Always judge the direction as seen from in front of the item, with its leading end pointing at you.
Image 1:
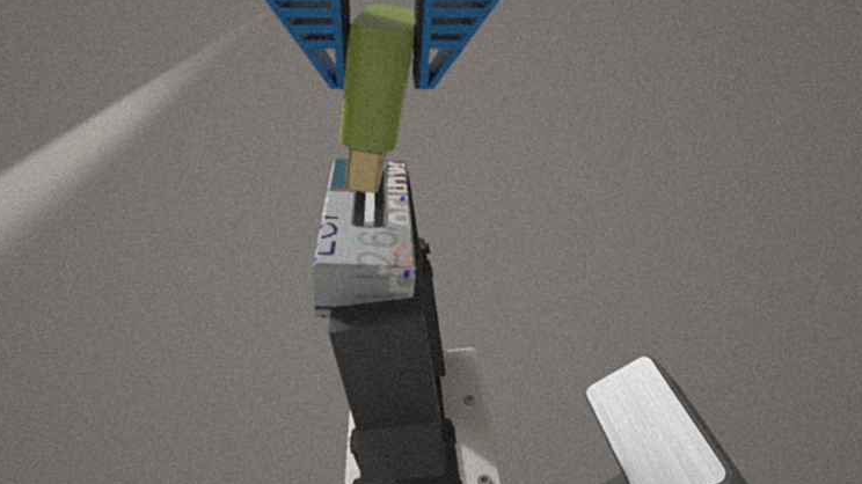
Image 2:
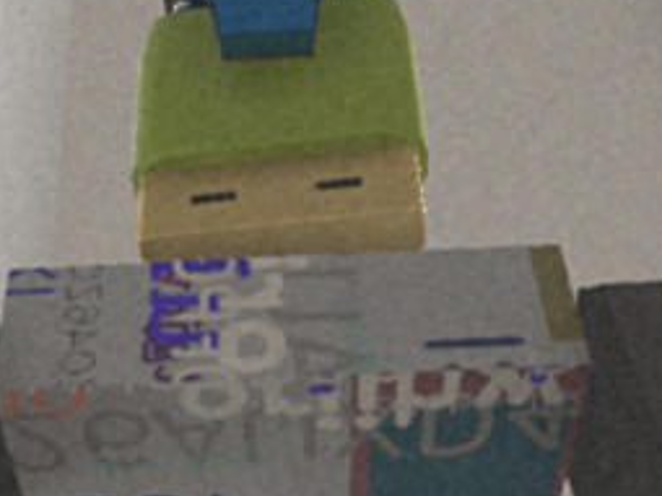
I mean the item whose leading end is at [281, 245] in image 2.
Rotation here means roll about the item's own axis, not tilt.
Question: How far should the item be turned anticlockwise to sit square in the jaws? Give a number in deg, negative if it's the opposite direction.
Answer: -6
